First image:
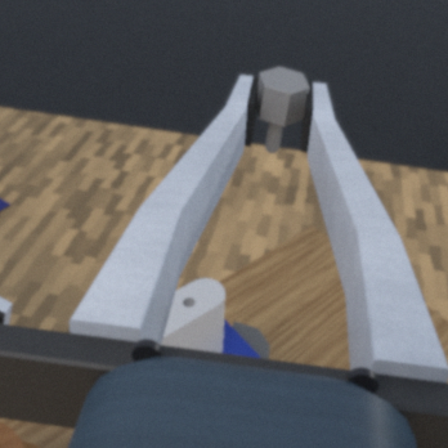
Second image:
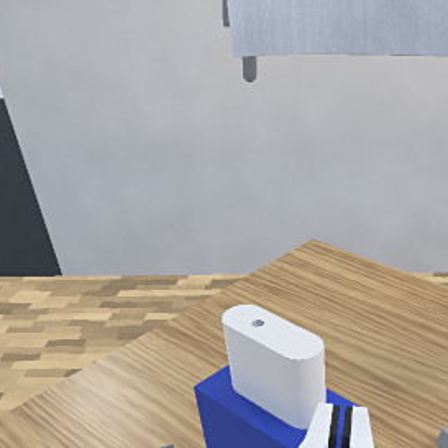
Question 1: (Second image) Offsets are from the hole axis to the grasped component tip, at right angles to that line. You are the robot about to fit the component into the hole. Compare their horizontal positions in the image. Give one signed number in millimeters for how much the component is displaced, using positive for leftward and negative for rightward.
-6.8 mm

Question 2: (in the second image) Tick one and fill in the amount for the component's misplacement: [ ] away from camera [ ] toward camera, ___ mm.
Away from camera, 29.4 mm
